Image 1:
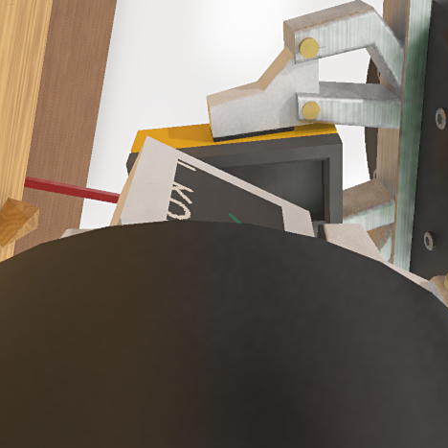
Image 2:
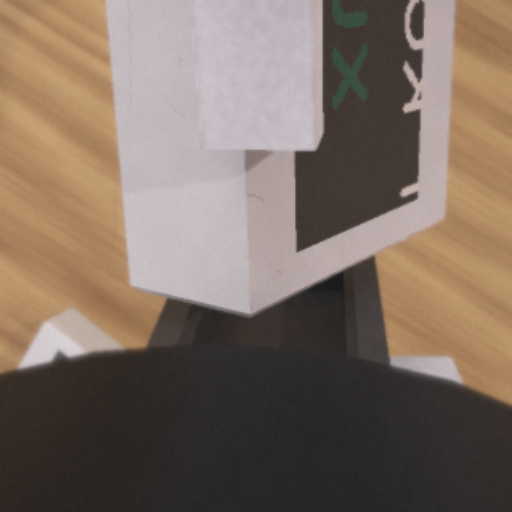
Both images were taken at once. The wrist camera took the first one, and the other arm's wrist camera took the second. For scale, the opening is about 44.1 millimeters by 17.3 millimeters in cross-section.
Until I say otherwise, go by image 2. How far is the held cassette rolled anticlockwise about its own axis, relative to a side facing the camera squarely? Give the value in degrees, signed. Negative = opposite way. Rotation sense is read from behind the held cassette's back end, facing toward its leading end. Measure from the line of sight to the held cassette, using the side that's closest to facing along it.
-34
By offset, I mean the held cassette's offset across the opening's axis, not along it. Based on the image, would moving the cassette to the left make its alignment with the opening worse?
No
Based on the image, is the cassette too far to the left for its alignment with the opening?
No
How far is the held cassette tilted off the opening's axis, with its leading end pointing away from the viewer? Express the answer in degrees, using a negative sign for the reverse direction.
-1
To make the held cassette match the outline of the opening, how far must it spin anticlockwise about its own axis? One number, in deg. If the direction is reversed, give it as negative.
33
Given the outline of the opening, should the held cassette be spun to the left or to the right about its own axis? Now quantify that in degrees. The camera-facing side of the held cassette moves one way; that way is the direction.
33° right
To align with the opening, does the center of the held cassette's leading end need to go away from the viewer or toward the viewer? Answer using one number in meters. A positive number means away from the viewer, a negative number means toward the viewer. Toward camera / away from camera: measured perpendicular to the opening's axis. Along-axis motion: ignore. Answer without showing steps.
-0.005
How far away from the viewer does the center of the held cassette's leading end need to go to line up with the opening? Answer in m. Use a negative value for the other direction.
-0.005
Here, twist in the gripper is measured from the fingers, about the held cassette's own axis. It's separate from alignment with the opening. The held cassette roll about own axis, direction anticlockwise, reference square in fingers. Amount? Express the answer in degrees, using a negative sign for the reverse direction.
-29
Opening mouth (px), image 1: (238, 201)
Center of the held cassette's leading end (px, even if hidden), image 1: (216, 200)
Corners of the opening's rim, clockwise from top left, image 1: (146, 178), (324, 162), (325, 222), (158, 237)
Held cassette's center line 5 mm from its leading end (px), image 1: (215, 210)
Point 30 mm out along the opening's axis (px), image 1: (240, 269)
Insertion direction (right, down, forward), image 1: [0.00, -0.54, 0.84]
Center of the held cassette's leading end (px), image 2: (304, 253)
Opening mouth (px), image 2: (272, 309)
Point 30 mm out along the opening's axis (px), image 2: (268, 44)
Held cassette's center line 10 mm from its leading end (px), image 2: (303, 171)
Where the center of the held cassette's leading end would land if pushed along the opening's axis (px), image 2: (304, 294)
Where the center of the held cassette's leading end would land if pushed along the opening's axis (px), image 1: (216, 190)
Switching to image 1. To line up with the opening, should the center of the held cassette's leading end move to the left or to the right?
Right
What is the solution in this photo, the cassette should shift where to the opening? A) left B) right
B
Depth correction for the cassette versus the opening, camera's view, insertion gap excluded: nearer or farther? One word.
farther
